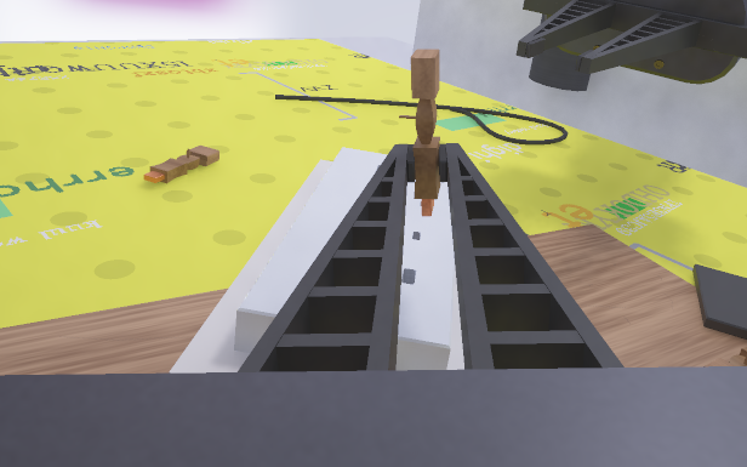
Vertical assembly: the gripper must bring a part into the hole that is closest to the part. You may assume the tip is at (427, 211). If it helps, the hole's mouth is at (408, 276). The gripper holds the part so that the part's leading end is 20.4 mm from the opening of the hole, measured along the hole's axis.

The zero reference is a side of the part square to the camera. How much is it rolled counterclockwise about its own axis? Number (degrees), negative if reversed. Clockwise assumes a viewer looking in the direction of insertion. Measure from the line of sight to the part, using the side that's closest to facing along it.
-7

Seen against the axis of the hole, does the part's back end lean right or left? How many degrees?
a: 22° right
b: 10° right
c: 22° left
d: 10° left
d

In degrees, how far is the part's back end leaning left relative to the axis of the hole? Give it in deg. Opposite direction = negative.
10

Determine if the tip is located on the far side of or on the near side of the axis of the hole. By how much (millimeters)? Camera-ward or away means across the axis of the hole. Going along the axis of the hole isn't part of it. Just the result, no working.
0.8 mm to the far side

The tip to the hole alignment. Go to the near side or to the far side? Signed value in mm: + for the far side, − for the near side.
-0.8

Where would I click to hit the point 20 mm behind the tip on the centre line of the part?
(426, 141)

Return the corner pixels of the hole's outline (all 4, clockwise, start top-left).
(404, 267), (416, 270), (413, 284), (400, 282)

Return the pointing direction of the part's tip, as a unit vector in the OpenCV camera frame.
[0.02, 0.95, 0.30]

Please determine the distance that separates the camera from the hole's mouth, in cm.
17.5 cm

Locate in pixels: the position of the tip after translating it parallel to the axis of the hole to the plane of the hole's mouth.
(416, 276)
